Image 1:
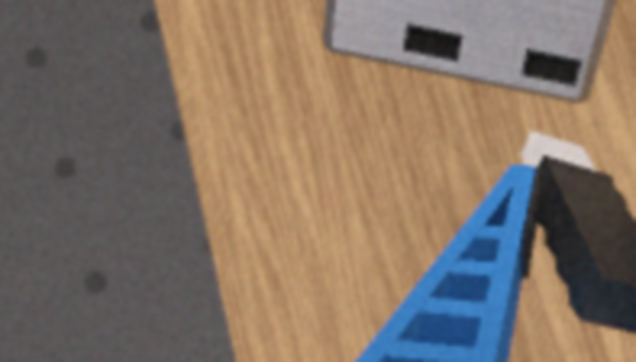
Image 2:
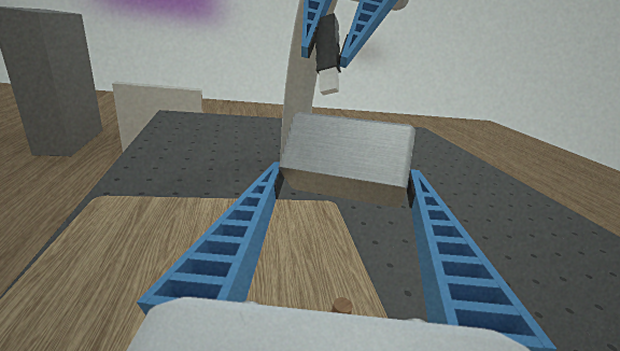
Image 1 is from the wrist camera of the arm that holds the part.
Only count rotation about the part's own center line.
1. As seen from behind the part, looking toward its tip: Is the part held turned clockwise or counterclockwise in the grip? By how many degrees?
Clockwise, 22 degrees

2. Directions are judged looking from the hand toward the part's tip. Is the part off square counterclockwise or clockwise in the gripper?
Clockwise
